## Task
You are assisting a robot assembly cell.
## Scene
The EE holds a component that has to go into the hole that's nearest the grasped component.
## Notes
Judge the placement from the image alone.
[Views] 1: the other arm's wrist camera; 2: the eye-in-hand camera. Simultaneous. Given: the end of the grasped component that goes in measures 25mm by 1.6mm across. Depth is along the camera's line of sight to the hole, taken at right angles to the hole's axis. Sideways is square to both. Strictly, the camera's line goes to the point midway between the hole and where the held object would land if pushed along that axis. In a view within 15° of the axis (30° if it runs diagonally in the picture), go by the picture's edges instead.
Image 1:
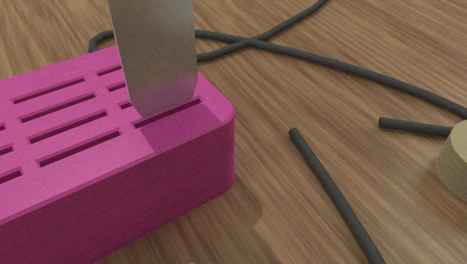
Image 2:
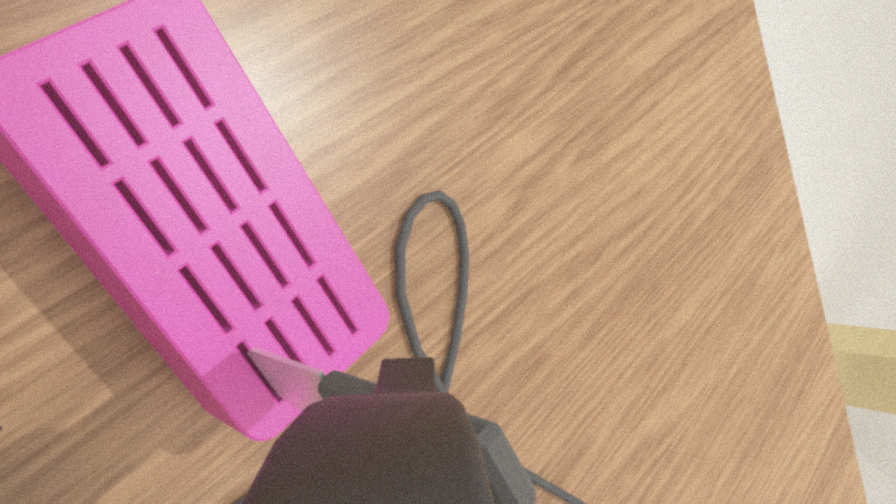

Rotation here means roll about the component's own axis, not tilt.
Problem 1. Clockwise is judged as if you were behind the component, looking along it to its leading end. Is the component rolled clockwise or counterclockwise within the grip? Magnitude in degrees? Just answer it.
counterclockwise, 28 deg
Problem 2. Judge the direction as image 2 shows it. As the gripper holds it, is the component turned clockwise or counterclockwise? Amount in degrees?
counterclockwise, 28 deg
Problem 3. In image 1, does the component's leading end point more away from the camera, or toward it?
away
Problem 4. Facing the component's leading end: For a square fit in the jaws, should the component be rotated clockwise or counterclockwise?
counterclockwise
